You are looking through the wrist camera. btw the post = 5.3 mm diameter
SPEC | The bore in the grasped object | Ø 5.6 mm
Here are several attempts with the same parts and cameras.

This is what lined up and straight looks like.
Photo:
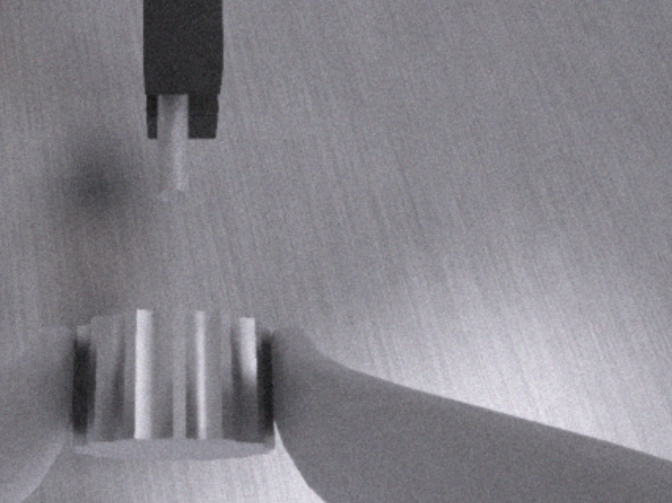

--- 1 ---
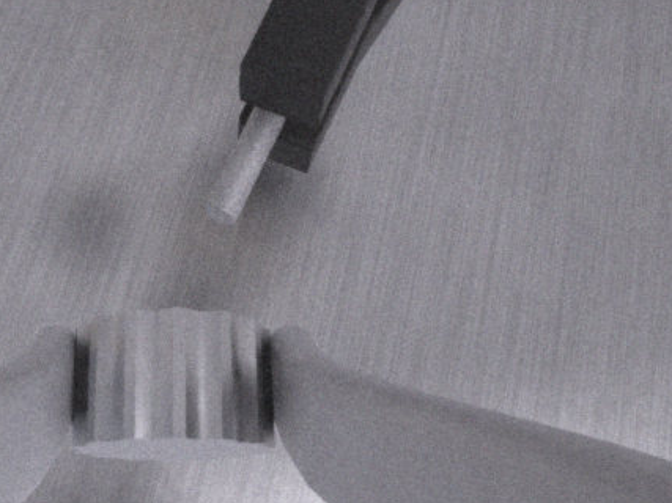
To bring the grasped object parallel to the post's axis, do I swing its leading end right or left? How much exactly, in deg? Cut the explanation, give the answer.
right, 25 deg

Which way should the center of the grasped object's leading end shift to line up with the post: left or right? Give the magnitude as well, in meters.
left, 0.002 m

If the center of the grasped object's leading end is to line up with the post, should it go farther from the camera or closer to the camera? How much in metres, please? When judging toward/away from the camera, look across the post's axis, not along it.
closer, 0.011 m

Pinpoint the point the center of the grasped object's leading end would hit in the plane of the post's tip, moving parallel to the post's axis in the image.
(219, 239)

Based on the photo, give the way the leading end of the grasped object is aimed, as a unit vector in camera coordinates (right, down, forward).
[0.00, -0.94, 0.34]

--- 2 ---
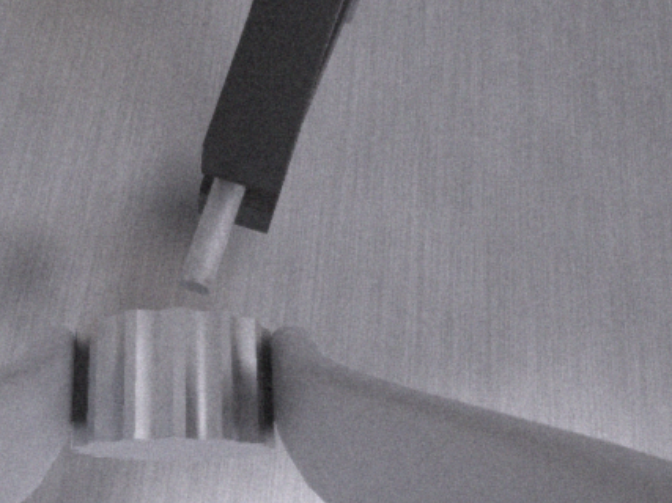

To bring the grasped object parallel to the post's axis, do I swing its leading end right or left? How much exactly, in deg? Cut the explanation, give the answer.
right, 19 deg

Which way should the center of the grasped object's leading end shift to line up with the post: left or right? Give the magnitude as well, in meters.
right, 0.001 m

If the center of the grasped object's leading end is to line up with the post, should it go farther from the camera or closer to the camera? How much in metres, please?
closer, 0.004 m

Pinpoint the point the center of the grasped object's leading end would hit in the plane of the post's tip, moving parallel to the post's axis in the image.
(187, 293)

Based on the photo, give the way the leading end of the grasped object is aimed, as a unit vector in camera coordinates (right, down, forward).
[0.00, -0.94, 0.34]

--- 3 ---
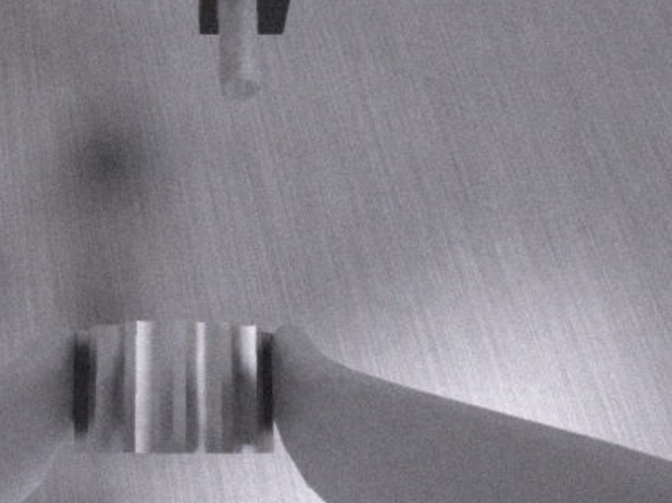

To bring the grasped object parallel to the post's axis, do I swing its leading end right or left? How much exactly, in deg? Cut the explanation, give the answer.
0 deg

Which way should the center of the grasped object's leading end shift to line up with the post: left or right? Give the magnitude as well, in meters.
right, 0.010 m

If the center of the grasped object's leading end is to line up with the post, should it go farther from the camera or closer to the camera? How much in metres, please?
closer, 0.031 m

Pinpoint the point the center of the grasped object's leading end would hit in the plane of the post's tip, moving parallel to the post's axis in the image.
(173, 188)

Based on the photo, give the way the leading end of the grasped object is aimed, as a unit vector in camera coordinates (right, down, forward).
[0.00, -0.97, 0.23]

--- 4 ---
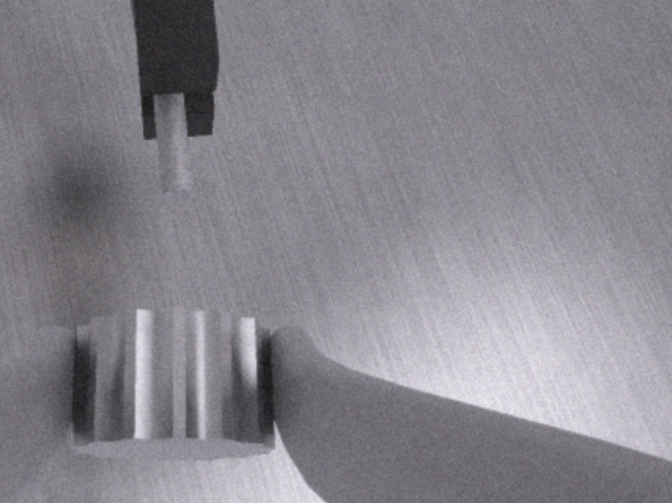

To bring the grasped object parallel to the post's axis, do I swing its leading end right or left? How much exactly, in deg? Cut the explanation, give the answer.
left, 5 deg

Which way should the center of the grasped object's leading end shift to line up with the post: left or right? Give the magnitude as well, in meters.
right, 0.003 m

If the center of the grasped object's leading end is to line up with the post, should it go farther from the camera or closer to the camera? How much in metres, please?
closer, 0.001 m

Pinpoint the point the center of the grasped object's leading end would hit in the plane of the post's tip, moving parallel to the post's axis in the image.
(161, 199)

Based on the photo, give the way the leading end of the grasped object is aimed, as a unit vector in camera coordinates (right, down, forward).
[0.00, -0.94, 0.34]

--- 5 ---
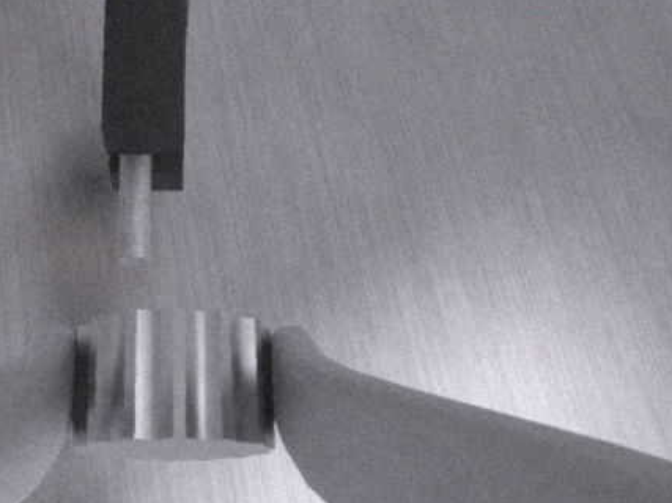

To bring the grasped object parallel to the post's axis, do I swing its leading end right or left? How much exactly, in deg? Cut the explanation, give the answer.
right, 1 deg

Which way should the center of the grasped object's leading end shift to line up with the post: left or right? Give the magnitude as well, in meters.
left, 0.007 m

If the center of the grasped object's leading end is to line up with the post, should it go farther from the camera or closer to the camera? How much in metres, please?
farther, 0.001 m

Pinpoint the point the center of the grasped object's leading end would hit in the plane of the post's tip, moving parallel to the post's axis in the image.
(173, 261)

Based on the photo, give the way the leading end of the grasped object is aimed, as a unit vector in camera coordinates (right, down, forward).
[0.00, -0.94, 0.34]

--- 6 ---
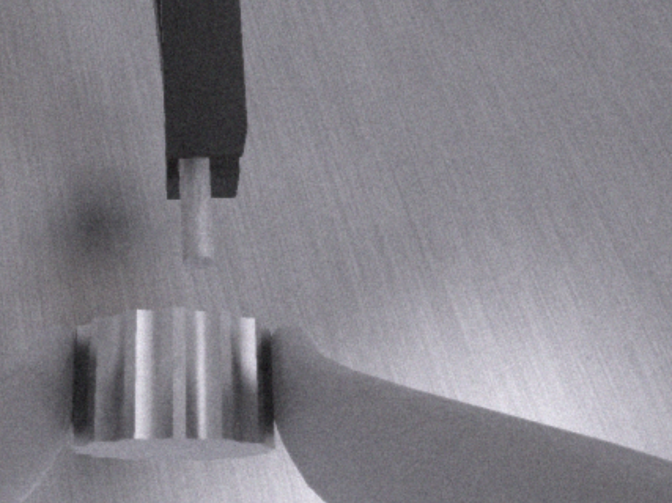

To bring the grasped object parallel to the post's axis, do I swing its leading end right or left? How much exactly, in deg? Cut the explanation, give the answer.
left, 2 deg

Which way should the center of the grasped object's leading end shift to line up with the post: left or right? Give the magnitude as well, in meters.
right, 0.005 m

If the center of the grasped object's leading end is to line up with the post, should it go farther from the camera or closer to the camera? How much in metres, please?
farther, 0.001 m

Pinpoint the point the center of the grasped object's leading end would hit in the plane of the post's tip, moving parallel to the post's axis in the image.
(170, 262)

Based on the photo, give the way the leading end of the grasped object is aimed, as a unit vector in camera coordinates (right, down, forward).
[0.00, -0.94, 0.34]

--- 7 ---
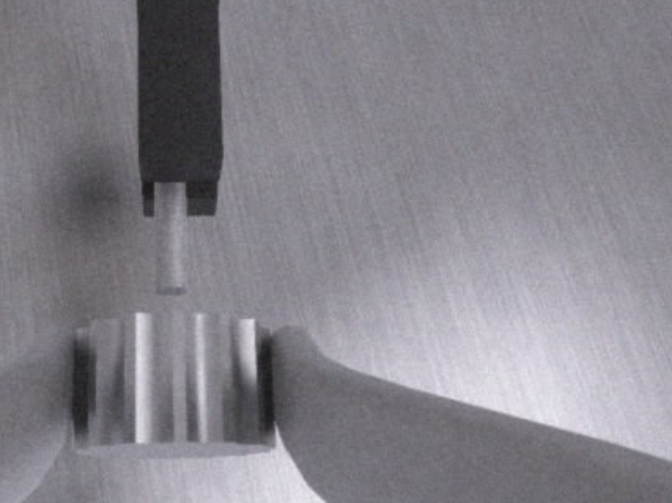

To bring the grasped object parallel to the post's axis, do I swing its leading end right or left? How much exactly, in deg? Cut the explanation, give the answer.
0 deg

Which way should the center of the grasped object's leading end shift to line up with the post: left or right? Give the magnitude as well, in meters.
0.000 m

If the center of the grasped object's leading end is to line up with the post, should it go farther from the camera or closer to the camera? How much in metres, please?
0.000 m

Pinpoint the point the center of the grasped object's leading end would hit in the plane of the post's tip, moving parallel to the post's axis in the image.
(171, 291)

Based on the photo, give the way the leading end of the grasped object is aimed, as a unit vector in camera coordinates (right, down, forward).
[-0.01, -0.95, 0.31]
